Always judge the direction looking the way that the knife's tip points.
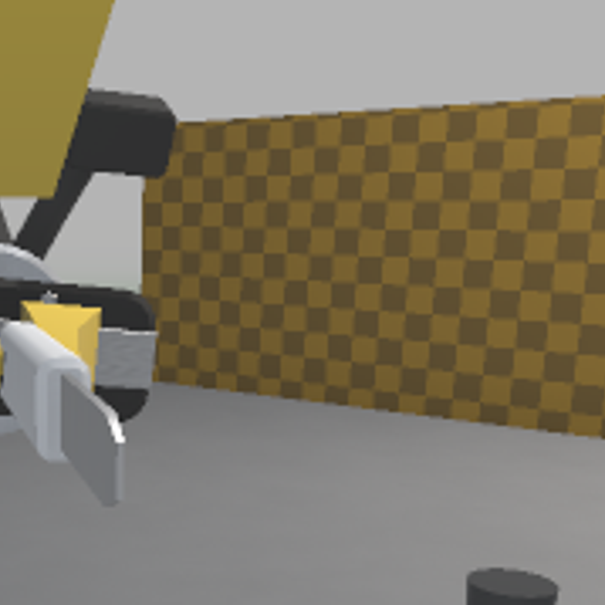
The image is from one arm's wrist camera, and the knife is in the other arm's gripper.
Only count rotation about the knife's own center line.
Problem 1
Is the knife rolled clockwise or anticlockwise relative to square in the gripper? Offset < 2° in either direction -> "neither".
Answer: clockwise
